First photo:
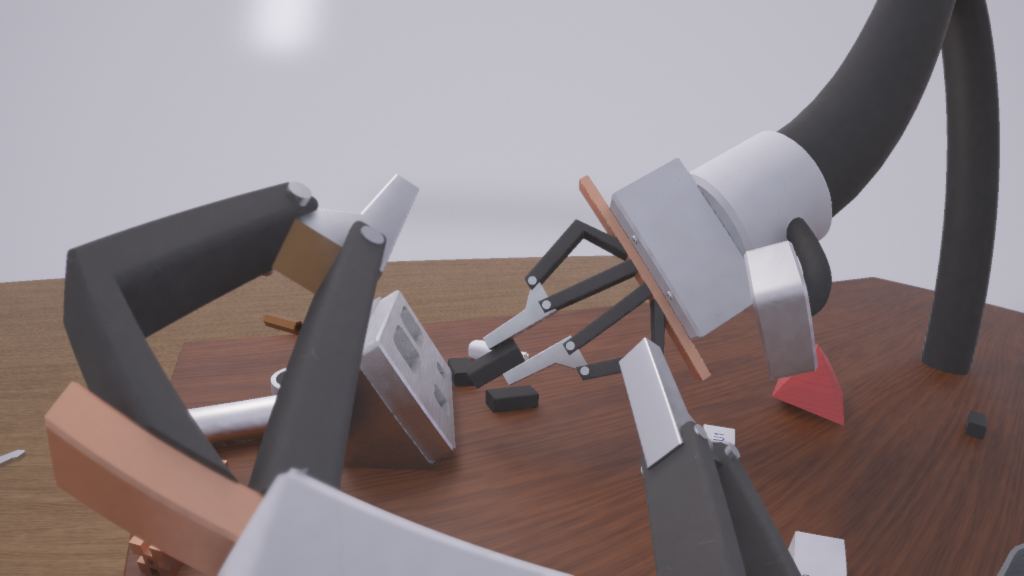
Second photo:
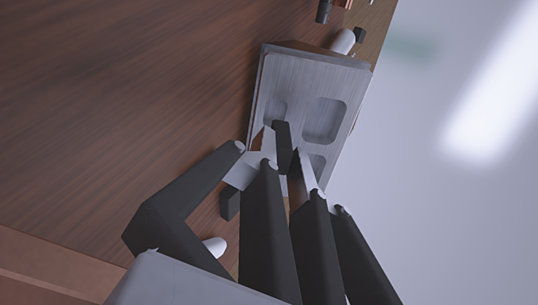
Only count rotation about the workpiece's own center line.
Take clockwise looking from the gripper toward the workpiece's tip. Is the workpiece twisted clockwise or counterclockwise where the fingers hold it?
Counterclockwise
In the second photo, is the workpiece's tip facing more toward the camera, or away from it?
Away
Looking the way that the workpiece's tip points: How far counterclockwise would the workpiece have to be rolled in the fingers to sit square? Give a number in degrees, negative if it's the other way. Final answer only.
-26
